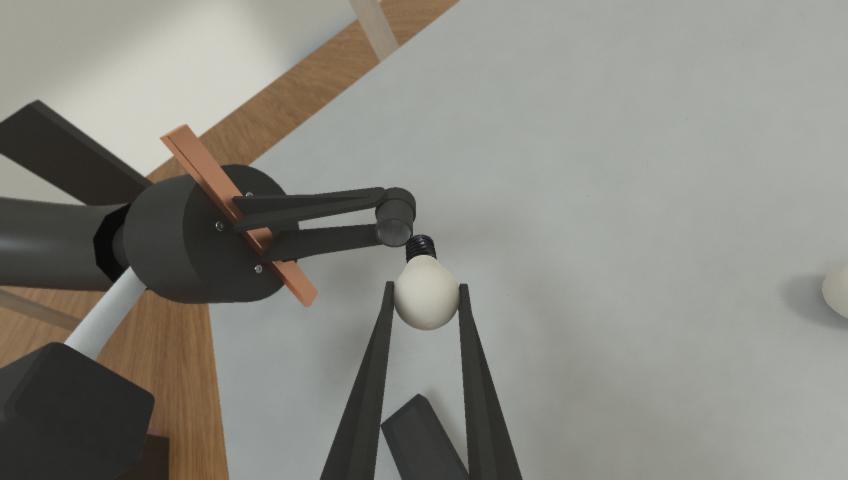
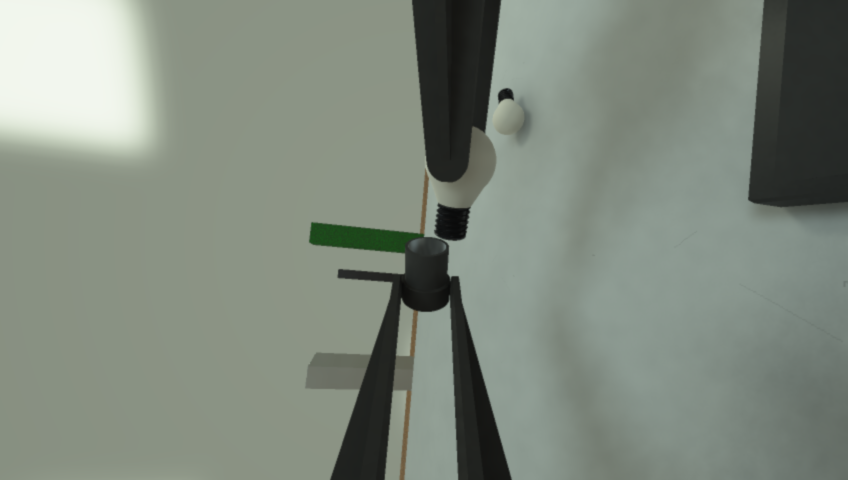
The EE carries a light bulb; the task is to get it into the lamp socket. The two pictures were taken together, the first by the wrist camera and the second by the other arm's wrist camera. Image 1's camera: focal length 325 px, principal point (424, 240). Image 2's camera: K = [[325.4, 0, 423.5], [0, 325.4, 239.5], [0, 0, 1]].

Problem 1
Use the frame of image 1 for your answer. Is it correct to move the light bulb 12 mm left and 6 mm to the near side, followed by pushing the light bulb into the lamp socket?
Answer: No. Swing the light bulb's tail end 4.6 deg left and 3.1 deg to the near side, pivoting on its leading end. Then make that move, and slide it straight in.
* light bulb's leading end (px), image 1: (419, 244)
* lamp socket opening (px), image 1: (394, 233)
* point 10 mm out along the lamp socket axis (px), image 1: (393, 247)
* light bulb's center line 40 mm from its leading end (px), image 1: (429, 315)
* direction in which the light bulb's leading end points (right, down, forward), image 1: [-0.10, -0.68, 0.73]
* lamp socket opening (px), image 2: (427, 246)
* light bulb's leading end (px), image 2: (449, 234)
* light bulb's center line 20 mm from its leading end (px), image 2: (456, 188)
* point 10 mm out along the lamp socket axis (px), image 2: (427, 222)
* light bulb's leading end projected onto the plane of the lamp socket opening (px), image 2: (449, 236)
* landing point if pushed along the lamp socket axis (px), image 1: (419, 243)
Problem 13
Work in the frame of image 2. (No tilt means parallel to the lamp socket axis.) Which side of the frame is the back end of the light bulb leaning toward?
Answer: Right
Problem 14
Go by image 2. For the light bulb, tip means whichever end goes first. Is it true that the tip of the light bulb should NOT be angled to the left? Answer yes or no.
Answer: yes
